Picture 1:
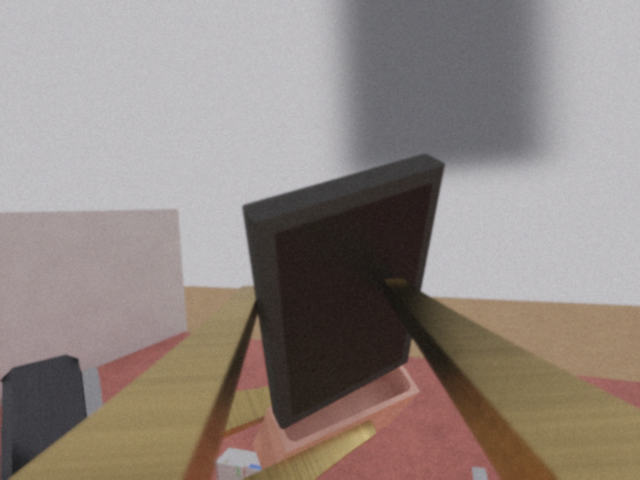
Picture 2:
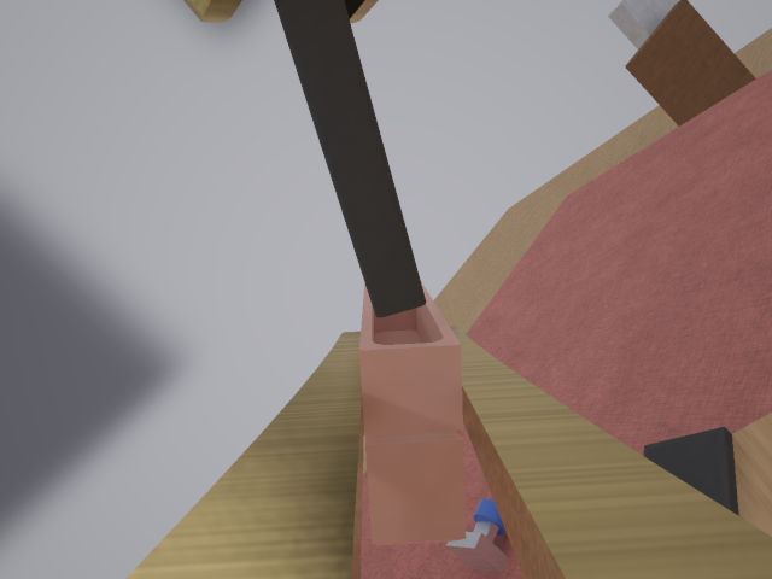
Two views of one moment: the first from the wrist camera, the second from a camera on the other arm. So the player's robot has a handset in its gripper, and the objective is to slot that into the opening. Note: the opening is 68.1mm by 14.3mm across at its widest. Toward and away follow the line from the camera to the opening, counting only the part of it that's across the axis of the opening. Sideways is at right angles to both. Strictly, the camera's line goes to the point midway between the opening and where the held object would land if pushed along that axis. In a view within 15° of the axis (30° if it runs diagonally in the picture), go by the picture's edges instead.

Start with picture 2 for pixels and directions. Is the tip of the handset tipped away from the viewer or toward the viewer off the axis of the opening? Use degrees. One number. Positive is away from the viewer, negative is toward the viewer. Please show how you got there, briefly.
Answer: If it were straight, the handset would be seen about 83° from end-on
It's seen about 71° from end-on
Its back end leans 83 - 71 = 12° toward the viewer, so its tip points away from the viewer
Final answer: 12
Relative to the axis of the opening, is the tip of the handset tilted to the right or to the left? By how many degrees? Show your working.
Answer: Tip at [387, 258]
50 mm back along its center line: [322, 38]
If it were straight, that would be at [376, 39]
The difference has a component of 50.7 px to the left
At about 4.61 px/mm, that's 50.7 / 4.61 = 11.0 mm
Its back end leans asin(11.0 / 50) = 13° that way, so its tip points to the right
Final answer: Right, 13°
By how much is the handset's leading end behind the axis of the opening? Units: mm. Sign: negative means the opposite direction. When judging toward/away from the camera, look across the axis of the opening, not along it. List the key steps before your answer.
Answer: Picture 2: tip at [387, 258], opening at [398, 305]
Picture 1: tip at [343, 384], opening at [349, 398]
Let g be the gap along the axis, d the offset away from picture 2's camera, and s the offset to the right in picture 2
s ≈ -2.3 mm
In picture 2 it looks 11.6 mm out along the axis: 0.98 g + 0.22 d = 11.6
In picture 1 it looks 2.9 mm out along the axis: 0.53 g + 0.74 d - 0.4 s = 2.9
Solving: g = 13.4 mm, d = -6.9 mm
Final answer: -6.9
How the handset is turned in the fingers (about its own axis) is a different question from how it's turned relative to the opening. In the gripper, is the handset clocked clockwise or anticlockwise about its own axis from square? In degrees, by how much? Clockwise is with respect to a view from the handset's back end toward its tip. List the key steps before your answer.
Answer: Across its tip, its midline runs from [368, 264] to [406, 253]
Square in the fingers, that would run from [370, 261] to [405, 256]
So it's rolled about 26° anticlockwise
Final answer: Anticlockwise, 26°
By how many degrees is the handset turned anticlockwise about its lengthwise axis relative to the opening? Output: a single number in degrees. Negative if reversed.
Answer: 1
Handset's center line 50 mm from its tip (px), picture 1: [347, 301]
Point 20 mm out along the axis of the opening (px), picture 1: [364, 377]
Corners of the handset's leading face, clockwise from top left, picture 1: [271, 410], [395, 346], [409, 361], [281, 430]
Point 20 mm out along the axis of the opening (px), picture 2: [395, 229]
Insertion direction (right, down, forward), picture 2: [0.05, 0.98, 0.18]
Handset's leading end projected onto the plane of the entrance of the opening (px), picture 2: [390, 312]
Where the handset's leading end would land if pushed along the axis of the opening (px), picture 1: [334, 398]
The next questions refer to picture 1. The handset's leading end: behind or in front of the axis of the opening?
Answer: In front
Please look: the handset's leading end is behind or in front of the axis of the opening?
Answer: In front
